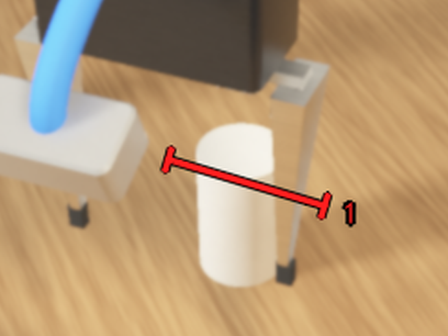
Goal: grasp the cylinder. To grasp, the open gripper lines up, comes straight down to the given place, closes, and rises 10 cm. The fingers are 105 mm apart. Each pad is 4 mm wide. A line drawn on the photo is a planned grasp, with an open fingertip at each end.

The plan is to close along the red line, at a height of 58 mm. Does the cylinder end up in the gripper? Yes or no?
Yes
